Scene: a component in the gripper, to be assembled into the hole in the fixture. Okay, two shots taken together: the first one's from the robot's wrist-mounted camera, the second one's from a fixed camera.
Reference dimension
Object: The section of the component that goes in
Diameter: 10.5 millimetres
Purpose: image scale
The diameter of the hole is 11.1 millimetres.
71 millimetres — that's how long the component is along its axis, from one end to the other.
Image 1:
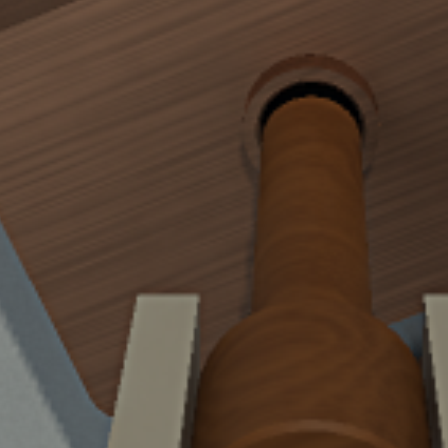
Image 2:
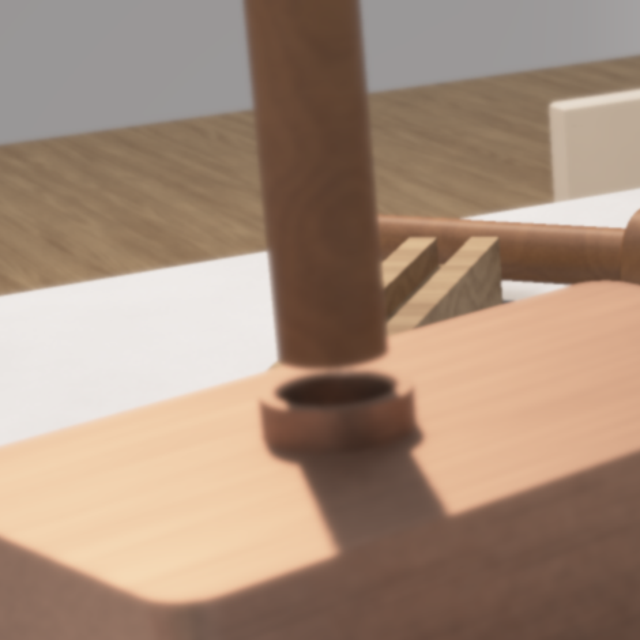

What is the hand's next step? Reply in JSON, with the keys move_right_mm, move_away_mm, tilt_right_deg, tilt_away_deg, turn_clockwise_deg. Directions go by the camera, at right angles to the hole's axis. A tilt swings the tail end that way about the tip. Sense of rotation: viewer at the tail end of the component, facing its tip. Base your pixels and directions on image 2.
{"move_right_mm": 0.0, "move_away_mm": -0.1, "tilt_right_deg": 0, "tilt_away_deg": 0, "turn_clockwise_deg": 0}
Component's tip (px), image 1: (311, 142)
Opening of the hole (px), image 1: (311, 131)
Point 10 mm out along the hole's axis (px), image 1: (311, 168)
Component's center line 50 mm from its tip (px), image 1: (311, 381)
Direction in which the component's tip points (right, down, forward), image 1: [0.00, -0.26, 0.97]
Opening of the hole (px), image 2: (336, 387)
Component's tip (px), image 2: (333, 354)
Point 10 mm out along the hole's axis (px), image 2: (327, 285)
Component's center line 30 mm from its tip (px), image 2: (304, 35)
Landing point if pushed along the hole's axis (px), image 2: (336, 387)
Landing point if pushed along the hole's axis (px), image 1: (311, 130)
